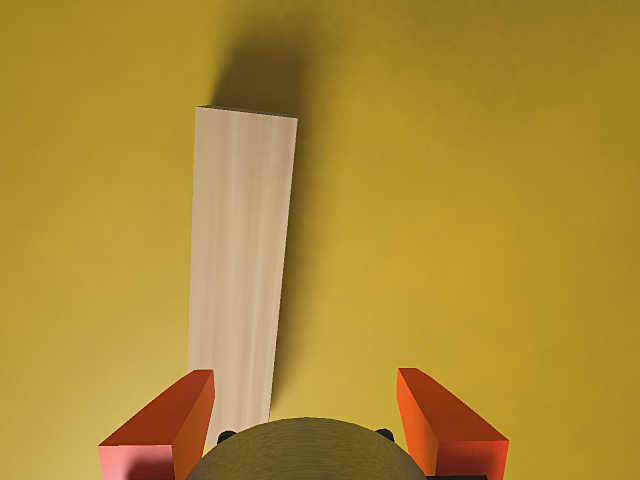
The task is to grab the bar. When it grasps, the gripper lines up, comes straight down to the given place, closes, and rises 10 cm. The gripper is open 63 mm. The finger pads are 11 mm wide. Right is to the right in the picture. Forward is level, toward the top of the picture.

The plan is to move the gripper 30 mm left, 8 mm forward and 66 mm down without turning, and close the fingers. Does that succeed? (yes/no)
yes
